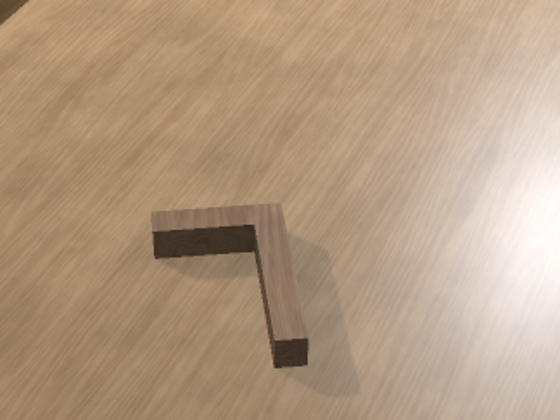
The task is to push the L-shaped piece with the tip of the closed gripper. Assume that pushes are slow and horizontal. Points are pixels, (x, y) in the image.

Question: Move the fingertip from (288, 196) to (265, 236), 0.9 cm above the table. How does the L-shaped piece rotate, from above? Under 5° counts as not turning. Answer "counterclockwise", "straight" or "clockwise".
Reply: straight
